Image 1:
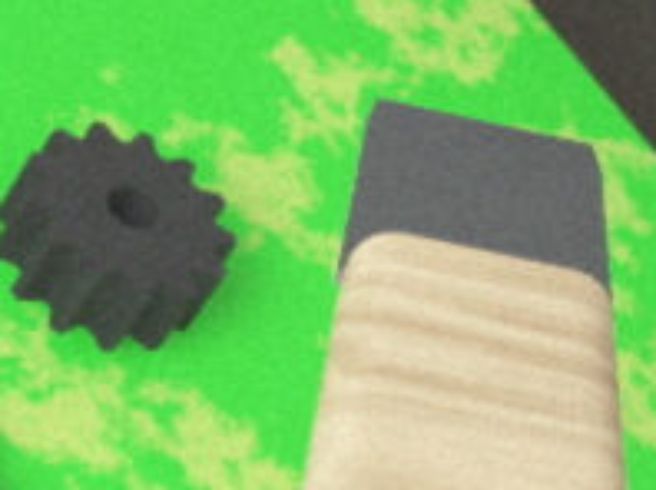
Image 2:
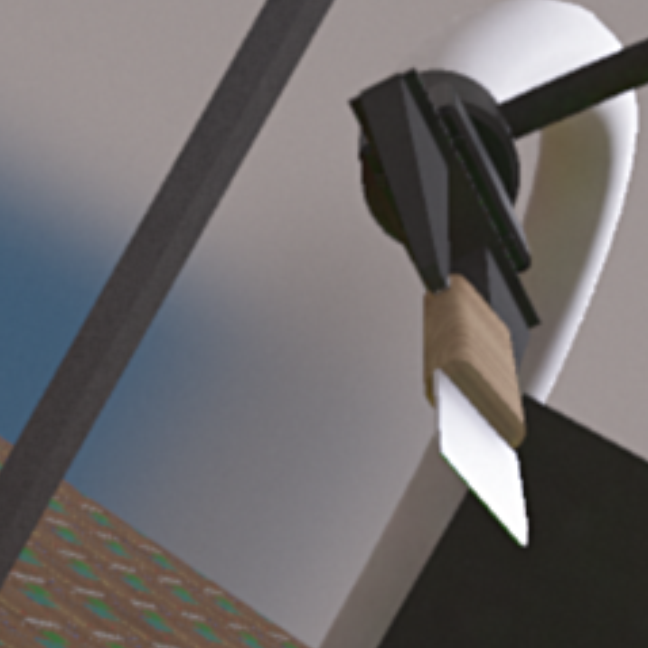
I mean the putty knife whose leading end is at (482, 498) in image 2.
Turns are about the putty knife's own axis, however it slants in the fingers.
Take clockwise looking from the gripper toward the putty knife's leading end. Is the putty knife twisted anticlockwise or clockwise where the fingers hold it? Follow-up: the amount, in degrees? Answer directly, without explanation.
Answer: Clockwise, 13.4°
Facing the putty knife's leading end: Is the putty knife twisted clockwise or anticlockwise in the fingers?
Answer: Anticlockwise
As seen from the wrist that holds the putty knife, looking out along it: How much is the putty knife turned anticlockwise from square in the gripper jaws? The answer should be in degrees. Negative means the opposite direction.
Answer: -13.4
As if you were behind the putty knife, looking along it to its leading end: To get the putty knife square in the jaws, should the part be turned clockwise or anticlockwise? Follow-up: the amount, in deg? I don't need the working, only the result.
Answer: Anticlockwise, 13.4°
